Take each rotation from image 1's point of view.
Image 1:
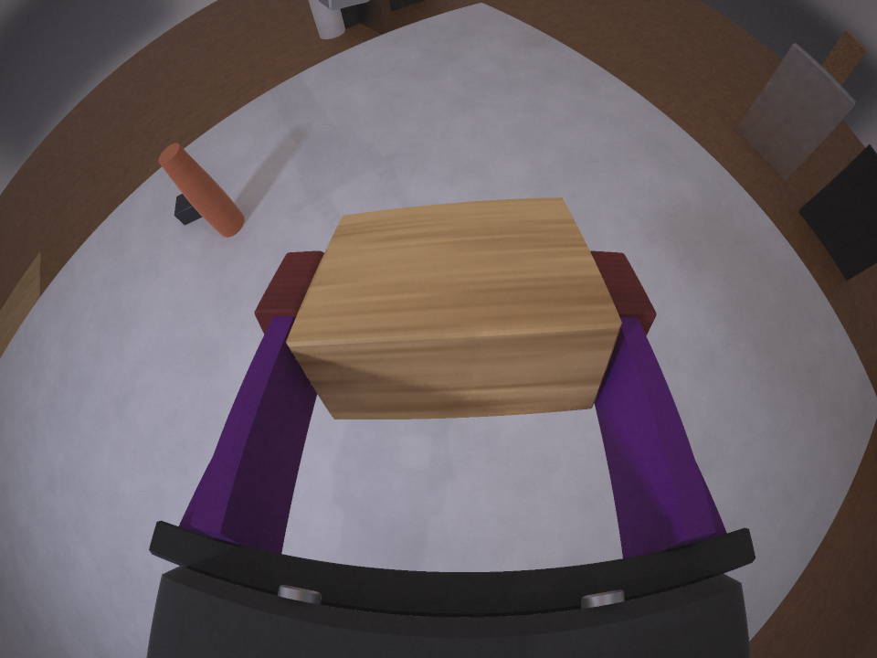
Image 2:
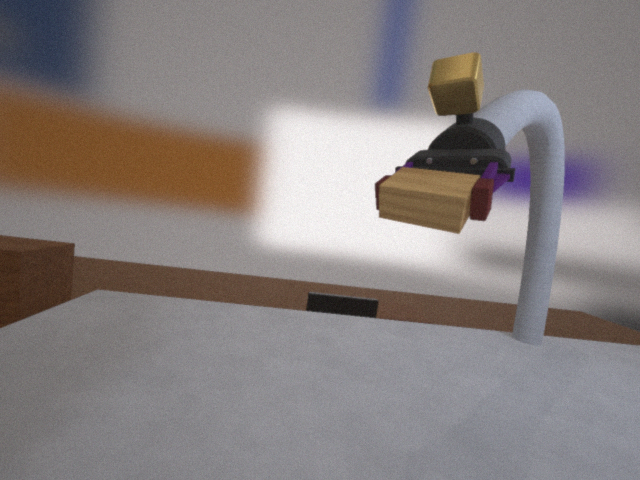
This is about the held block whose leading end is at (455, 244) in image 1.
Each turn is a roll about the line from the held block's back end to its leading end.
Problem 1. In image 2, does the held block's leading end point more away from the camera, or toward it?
toward
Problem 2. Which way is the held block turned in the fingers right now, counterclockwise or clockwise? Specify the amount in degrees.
counterclockwise, 5°
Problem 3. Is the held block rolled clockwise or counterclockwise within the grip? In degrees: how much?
counterclockwise, 5°
